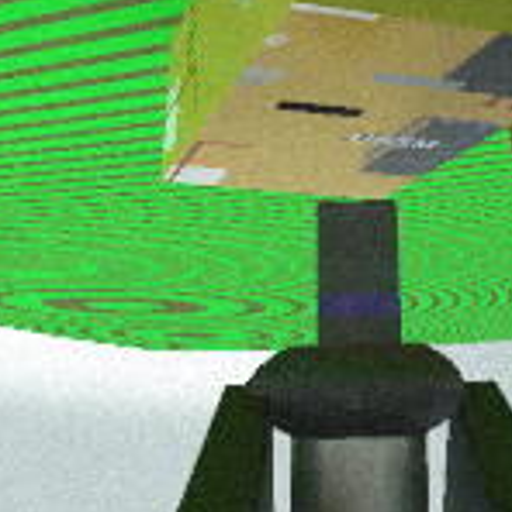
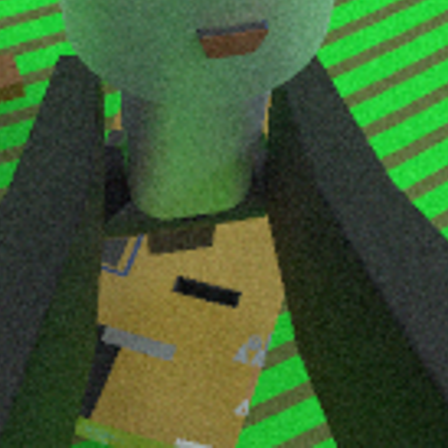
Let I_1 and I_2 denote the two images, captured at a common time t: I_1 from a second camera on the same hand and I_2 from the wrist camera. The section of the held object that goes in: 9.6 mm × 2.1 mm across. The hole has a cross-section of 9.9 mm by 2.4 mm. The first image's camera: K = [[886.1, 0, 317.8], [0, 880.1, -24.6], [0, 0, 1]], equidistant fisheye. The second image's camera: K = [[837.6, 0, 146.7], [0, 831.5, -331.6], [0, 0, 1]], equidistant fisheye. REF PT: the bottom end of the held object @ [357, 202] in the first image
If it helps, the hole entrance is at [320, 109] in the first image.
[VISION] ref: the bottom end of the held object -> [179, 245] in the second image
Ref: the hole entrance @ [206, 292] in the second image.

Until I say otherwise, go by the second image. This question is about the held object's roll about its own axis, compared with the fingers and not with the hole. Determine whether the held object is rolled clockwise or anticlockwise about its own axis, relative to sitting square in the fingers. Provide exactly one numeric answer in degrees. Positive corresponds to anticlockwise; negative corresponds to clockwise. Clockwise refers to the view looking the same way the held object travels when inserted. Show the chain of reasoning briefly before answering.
Across its tip, its midline runs from [149, 249] to [209, 241]
Square in the fingers, that would run from [149, 246] to [210, 245]
So it's rolled about 8° anticlockwise
So: 8

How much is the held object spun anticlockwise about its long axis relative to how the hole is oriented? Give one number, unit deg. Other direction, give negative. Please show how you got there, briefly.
Across its tip, its midline runs from [149, 249] to [209, 241]
Matched to the hole, that would run from [151, 237] to [208, 253]
So it's rolled about 27° anticlockwise
So: 27

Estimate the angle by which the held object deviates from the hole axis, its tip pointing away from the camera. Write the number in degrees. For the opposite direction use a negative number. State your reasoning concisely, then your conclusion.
Tip at [179, 245]
50 mm back along its center line: [192, 75]
If it were straight, that would be at [192, 75]
The difference has a component of 0.0 px nearer to the camera
At about 7.48 px/mm, that's 0.0 / 7.48 = 0.0 mm
Its rear end leans asin(0.0 / 50) = 0° that way
So: 0

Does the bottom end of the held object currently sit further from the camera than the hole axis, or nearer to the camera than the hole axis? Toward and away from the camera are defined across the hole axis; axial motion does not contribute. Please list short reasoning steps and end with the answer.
The second image: tip at [179, 245], hole at [206, 292]
The first image: tip at [357, 202], hole at [320, 109]
Let g be the gap along the axis, d the offset away from the second image's camera, and s the offset to the right in the second image
s ≈ -5.0 mm
In the second image it looks 6.9 mm out along the axis: 0.33 g + 0.94 d + 0.05 s = 6.9
In the first image it looks 11.5 mm out along the axis: 0.94 g + 0.32 d - 0.05 s = 11.5
Solving: g = 10.7 mm, d = 3.9 mm
So: Further
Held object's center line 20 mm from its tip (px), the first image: [359, 365]
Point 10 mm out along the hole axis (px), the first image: [320, 189]
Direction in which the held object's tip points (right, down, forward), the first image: [0.00, -0.88, 0.47]
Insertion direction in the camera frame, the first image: [0.00, -0.88, 0.47]
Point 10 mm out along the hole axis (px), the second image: [210, 272]
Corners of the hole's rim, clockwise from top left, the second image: [179, 277], [238, 293], [234, 305], [174, 290]
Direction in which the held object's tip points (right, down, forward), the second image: [0.00, 0.88, 0.47]
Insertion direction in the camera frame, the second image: [0.00, 0.88, 0.47]
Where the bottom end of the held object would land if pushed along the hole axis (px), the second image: [177, 268]
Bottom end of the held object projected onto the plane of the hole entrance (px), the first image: [355, 120]
